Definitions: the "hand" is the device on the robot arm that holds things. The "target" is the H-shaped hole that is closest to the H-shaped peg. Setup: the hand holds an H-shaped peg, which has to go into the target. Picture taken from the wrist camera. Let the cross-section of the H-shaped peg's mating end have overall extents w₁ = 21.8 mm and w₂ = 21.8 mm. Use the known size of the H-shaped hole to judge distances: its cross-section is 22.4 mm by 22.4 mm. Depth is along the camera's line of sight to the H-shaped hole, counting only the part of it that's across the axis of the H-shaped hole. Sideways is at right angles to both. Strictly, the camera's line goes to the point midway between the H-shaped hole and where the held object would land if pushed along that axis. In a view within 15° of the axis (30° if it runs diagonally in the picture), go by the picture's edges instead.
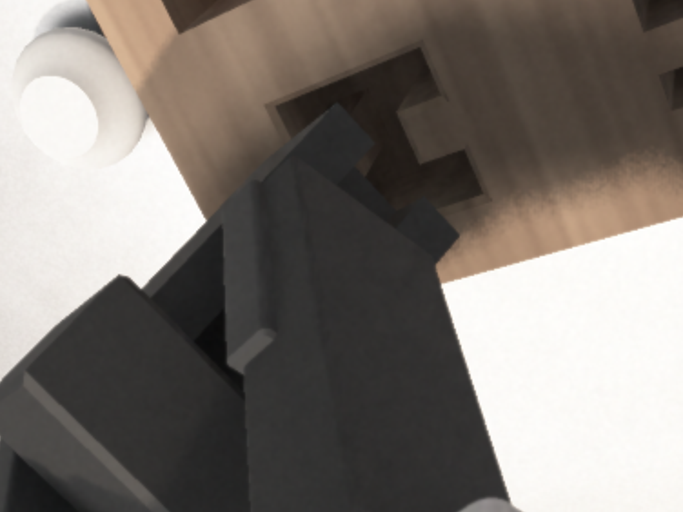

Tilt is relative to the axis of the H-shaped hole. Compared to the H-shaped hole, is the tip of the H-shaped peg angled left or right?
Right.
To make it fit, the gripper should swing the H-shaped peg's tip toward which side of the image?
Left
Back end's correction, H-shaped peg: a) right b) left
a
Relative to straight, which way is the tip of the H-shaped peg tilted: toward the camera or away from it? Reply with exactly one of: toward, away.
toward
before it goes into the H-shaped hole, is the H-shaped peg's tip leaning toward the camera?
yes
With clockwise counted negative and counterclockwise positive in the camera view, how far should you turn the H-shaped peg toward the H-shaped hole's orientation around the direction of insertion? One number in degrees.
-20°
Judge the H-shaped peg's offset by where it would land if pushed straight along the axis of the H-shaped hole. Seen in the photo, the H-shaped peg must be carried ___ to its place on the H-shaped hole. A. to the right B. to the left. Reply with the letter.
B
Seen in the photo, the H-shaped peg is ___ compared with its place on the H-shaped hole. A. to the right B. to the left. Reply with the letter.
A
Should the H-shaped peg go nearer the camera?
No
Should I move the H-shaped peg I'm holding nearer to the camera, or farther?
I should move it farther.
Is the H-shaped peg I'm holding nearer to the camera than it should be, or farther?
It's nearer than it should be.
